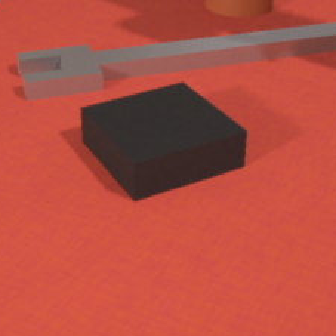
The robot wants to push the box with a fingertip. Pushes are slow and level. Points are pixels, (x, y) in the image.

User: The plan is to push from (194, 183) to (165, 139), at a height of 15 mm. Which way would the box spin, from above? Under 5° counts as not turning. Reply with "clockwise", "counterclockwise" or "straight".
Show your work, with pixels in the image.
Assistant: In the image, it goes mostly up.
The center of mass is at (160, 136). Projected to the push's height, it's at (160, 131).
The push's line passes through the center of mass.
Pushing up, through the center of mass, slides it with almost no turn.
Answer: straight
